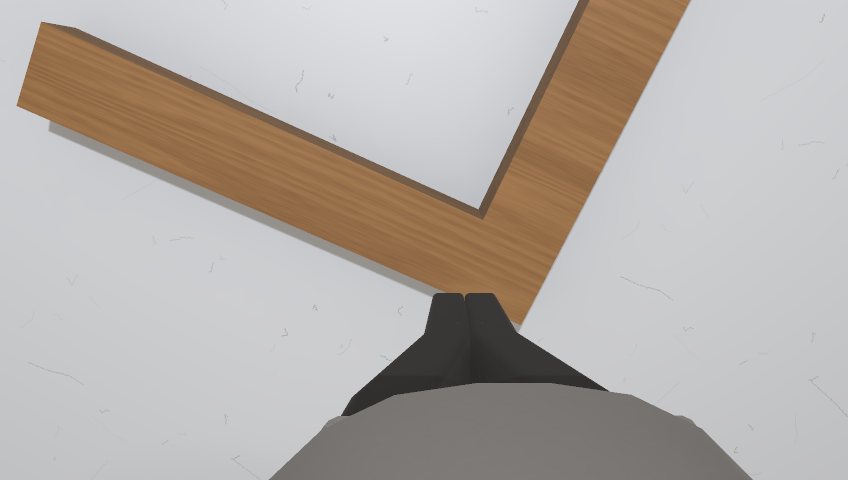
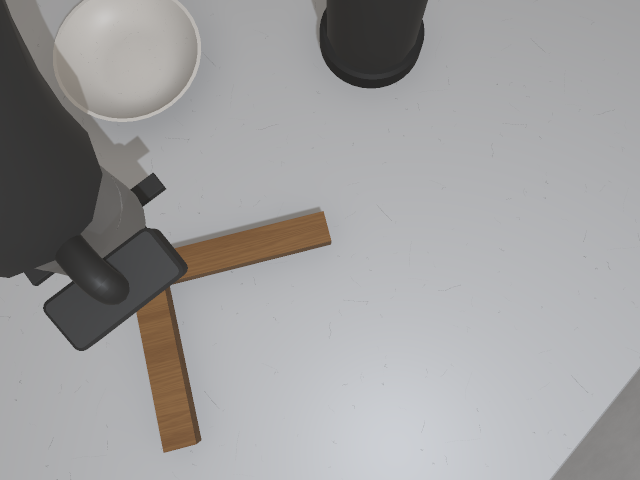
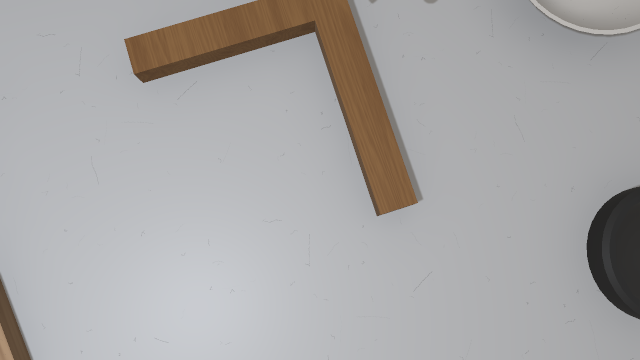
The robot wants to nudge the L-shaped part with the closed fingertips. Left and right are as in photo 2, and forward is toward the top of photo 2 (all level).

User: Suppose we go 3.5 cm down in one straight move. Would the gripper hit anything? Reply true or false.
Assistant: false
